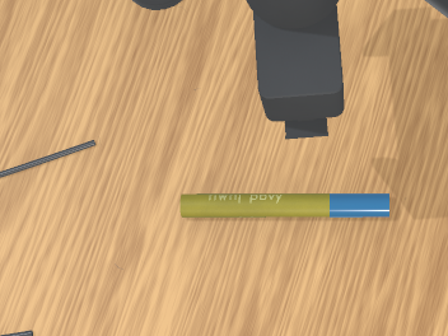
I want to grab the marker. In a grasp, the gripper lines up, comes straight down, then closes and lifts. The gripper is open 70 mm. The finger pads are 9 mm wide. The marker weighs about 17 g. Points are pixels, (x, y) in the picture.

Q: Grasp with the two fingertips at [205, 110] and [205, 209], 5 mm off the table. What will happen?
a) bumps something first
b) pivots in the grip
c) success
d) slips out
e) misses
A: a
